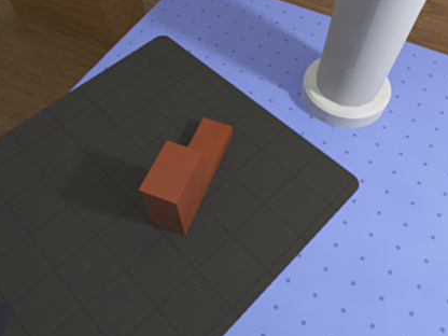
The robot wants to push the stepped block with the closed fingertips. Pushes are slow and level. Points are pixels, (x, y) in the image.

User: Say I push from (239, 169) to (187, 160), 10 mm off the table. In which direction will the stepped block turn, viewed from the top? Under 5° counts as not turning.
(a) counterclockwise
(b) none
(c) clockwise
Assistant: a
